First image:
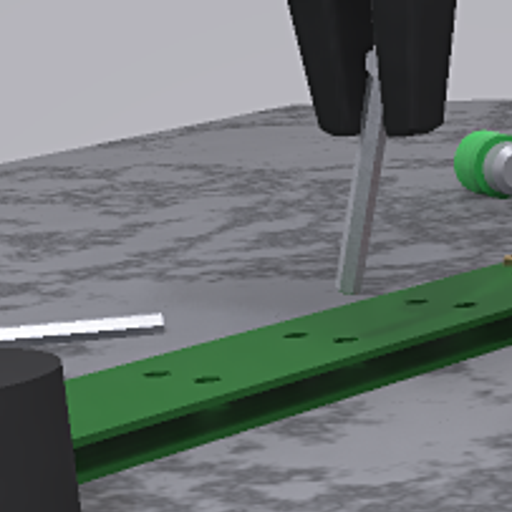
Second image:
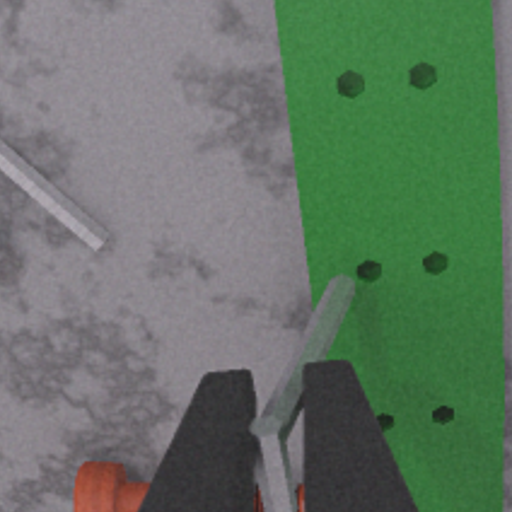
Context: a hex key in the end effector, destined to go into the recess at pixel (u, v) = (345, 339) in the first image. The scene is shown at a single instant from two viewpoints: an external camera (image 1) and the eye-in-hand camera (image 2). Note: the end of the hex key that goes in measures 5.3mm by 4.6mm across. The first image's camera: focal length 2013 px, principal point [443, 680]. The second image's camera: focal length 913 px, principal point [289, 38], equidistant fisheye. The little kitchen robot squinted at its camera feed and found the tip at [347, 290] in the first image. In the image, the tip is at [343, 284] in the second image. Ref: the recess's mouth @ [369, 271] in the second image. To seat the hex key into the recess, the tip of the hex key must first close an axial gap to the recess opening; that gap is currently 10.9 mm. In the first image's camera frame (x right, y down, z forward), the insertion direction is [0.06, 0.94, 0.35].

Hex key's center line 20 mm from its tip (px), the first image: [363, 192]
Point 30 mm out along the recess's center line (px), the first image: [333, 188]
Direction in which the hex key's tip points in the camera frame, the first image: [-0.18, 0.84, 0.51]
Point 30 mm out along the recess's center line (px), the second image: [382, 357]
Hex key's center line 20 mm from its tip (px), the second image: [314, 345]
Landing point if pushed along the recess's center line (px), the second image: [340, 256]
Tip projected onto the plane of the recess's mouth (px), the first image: [352, 345]
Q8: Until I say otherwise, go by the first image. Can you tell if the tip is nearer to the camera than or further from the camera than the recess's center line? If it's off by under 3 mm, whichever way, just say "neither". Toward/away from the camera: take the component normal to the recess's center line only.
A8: Nearer
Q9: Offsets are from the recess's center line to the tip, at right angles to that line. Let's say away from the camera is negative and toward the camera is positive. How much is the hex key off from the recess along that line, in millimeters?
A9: +6.7 mm
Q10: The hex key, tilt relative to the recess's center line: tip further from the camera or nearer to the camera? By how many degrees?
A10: 11.5 deg further
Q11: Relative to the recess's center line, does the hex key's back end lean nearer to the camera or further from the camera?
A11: Nearer
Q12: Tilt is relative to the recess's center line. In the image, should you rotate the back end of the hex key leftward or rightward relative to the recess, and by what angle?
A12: Leftward, 13.0°
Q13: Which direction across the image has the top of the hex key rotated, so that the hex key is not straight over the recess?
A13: Right
